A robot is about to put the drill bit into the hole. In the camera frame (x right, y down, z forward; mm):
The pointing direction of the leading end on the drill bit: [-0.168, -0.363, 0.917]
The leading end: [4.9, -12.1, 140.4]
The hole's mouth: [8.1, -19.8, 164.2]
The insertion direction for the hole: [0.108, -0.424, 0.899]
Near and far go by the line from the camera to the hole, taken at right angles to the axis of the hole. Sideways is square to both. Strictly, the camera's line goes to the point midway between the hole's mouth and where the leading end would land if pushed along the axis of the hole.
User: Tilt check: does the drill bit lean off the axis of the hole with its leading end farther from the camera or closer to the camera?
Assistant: Farther
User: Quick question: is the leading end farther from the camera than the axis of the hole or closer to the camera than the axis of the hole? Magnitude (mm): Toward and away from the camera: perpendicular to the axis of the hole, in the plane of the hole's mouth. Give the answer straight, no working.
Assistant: Closer, 3.1 mm
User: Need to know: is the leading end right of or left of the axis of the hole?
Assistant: Left
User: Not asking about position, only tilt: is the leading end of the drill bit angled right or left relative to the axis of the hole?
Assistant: Left
